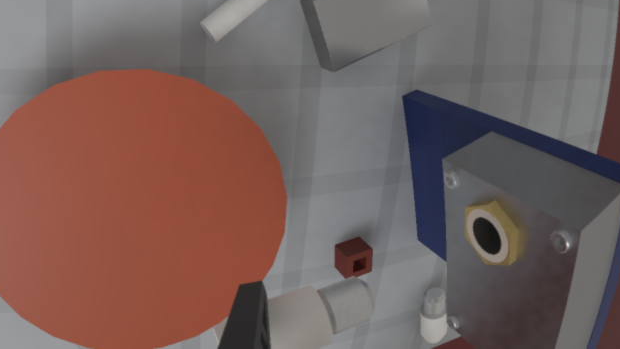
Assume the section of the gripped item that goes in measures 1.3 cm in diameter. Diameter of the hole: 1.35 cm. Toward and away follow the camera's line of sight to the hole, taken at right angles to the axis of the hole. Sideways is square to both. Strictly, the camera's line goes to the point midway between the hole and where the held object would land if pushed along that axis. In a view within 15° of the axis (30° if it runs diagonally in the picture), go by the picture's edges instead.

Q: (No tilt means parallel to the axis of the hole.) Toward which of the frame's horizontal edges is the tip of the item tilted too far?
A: Toward the bottom edge
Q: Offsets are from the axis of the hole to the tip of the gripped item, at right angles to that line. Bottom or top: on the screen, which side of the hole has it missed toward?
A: top
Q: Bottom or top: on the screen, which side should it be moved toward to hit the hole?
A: bottom
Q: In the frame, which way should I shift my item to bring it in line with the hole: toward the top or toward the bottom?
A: bottom
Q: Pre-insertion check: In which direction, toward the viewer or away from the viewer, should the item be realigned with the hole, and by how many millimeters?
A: Away from the viewer, 6.0 mm
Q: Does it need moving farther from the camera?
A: Yes.
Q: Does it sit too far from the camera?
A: No.
